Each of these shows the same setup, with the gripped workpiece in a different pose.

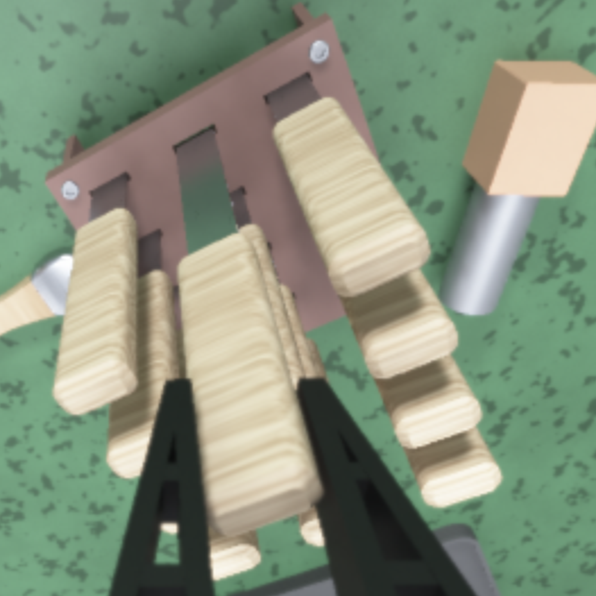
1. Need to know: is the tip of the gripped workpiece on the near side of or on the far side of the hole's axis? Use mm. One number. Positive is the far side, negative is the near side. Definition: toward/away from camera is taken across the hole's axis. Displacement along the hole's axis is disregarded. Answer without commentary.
-0.1
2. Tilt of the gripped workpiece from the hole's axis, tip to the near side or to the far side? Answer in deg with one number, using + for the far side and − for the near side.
0
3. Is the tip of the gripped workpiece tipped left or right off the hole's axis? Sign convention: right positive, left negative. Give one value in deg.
0
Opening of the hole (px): (194, 139)
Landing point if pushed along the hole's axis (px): (194, 139)
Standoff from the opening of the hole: 0.2 mm

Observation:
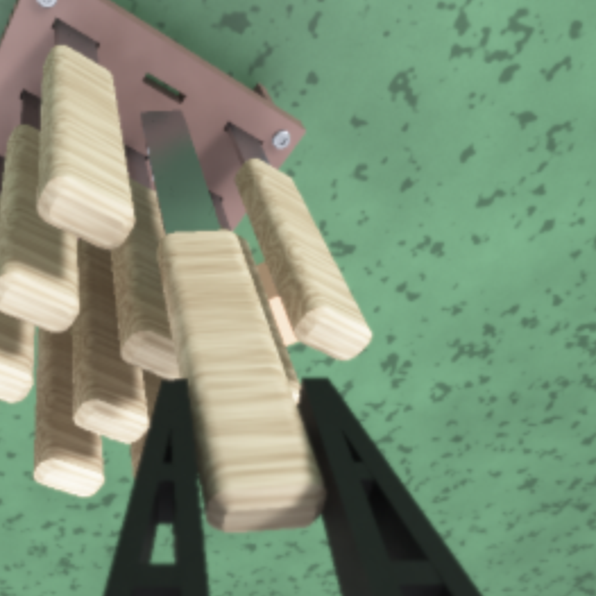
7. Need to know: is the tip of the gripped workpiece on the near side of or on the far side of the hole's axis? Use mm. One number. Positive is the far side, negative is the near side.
2.4
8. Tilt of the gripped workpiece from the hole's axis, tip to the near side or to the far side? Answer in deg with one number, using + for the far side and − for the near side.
0
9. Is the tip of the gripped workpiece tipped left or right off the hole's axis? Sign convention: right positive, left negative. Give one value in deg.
0
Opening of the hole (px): (164, 88)
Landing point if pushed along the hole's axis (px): (157, 100)
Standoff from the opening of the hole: 8.7 mm

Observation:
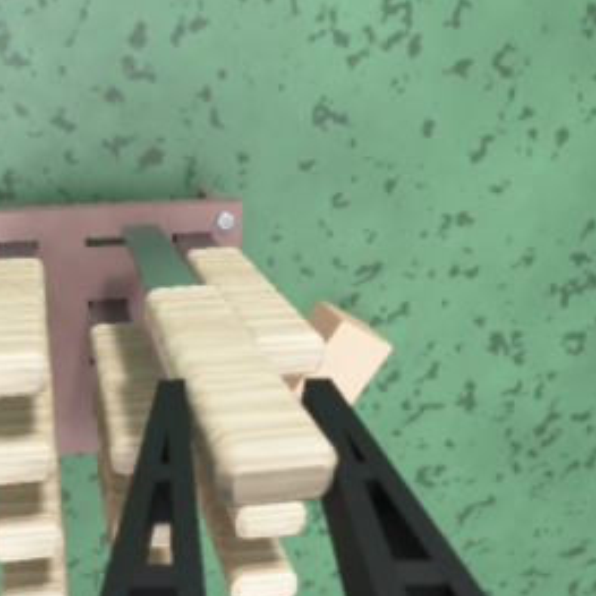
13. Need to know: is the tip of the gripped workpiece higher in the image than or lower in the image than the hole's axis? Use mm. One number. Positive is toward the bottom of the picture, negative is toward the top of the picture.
-6.8
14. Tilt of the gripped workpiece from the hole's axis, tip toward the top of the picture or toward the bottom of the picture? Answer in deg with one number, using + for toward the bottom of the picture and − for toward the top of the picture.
0
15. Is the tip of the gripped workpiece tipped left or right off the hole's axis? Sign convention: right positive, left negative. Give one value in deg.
0
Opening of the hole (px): (105, 241)
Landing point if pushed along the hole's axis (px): (134, 219)
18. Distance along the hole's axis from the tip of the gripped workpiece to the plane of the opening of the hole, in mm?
Unclear at this size: roughly 0 to 13 mm. A closer look would help.

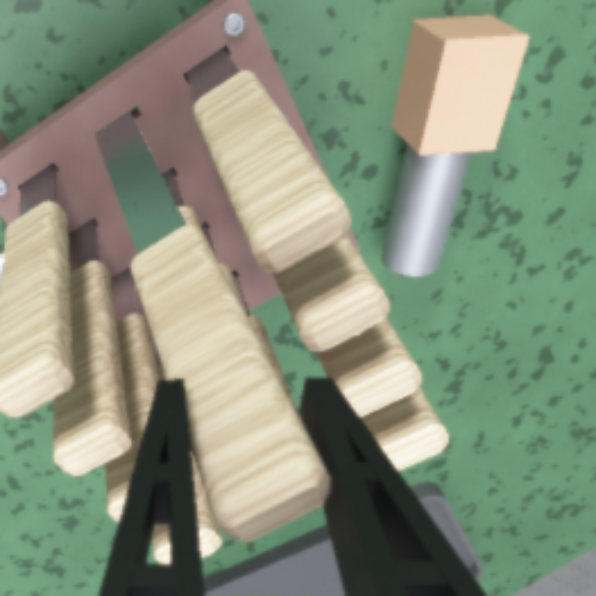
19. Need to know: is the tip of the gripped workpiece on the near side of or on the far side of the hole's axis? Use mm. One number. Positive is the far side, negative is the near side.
-0.7
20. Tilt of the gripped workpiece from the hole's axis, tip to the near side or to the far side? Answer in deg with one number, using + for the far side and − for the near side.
-2
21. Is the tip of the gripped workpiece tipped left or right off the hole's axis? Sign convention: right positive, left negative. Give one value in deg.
-5
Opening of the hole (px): (119, 124)
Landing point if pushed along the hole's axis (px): (112, 122)
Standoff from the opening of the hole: 1.2 mm

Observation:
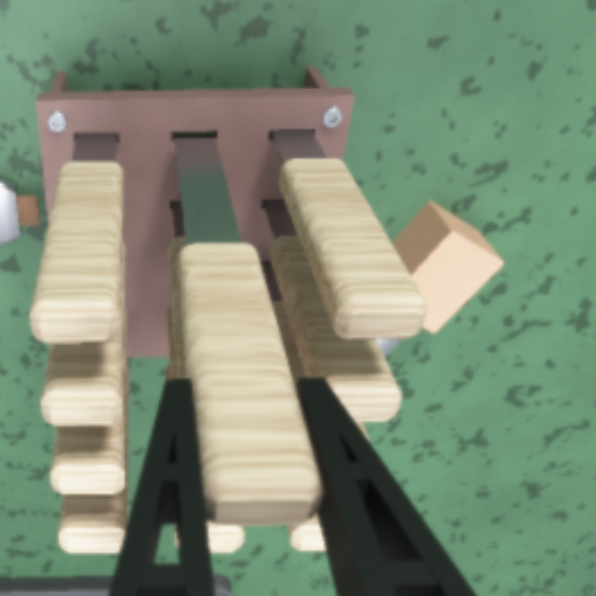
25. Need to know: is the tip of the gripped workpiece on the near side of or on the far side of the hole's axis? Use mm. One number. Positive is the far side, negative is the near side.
0.0
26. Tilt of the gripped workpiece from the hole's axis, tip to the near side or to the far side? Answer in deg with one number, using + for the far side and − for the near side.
0
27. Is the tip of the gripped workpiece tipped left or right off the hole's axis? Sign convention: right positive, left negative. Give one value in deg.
0
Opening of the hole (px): (194, 136)
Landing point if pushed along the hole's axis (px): (194, 136)
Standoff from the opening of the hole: 2.5 mm

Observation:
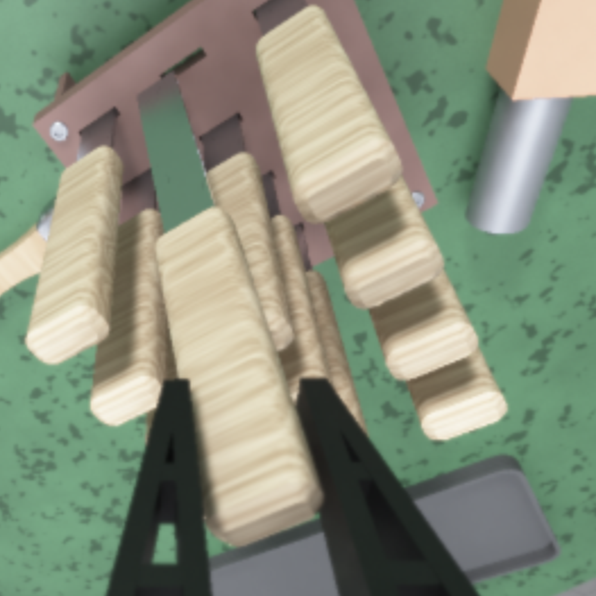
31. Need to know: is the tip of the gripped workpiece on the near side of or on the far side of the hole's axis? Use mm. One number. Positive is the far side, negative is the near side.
2.9
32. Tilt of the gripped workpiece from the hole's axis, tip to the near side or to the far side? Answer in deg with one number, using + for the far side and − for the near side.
-3
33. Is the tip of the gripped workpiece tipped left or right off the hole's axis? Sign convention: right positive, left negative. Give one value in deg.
-7
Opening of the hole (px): (183, 65)
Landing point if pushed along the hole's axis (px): (155, 78)
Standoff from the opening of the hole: 4.2 mm

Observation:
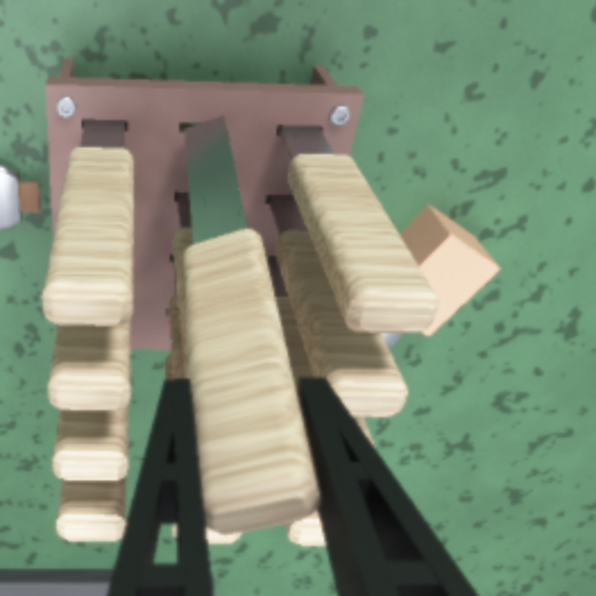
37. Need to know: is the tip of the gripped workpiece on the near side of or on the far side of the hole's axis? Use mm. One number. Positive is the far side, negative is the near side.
-2.5
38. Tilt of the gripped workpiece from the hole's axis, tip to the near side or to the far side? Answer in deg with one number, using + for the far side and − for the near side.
-2
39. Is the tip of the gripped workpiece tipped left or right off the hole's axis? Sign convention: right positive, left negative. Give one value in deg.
2
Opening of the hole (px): (202, 128)
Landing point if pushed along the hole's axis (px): (203, 118)
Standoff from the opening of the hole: 3.9 mm

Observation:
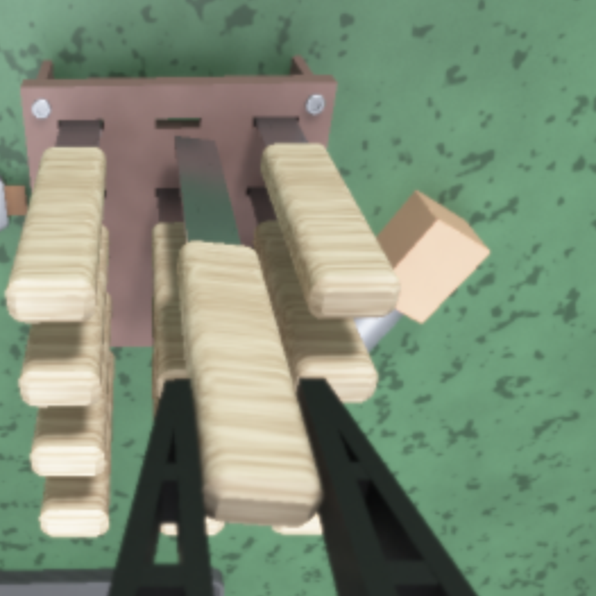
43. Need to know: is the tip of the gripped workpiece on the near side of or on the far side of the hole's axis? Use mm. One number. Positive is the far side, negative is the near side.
3.4
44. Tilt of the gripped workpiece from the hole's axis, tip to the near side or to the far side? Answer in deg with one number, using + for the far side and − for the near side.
0
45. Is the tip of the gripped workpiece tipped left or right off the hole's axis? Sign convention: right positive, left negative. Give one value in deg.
0
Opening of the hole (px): (178, 123)
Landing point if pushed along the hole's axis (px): (193, 132)
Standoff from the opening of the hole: 5.7 mm
